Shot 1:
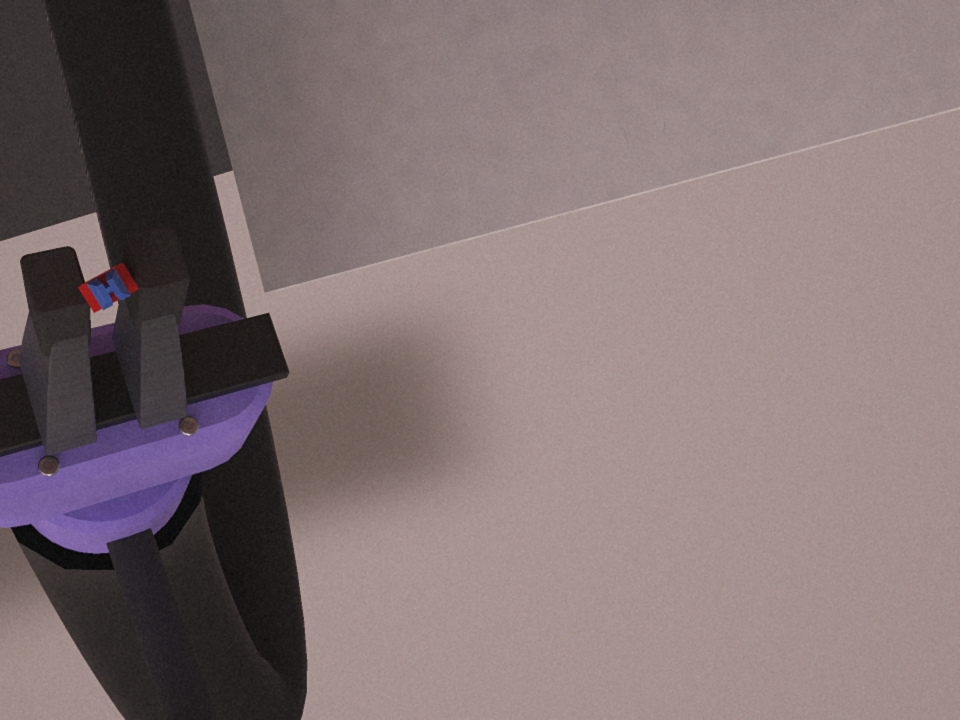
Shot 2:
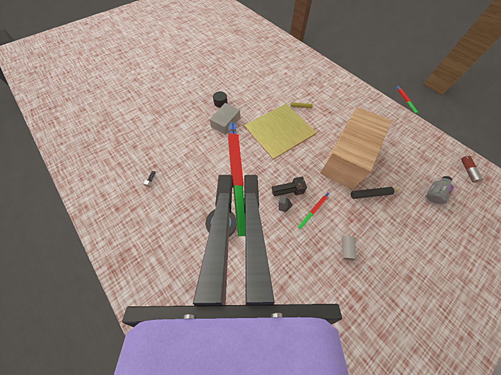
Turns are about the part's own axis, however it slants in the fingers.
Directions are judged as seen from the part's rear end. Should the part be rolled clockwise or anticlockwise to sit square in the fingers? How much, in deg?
anticlockwise, 16°
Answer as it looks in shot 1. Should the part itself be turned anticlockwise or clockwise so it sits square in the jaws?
clockwise
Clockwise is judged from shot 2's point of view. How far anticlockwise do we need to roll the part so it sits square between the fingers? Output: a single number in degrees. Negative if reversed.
16
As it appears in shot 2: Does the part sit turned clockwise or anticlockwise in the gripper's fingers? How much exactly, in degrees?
clockwise, 16°
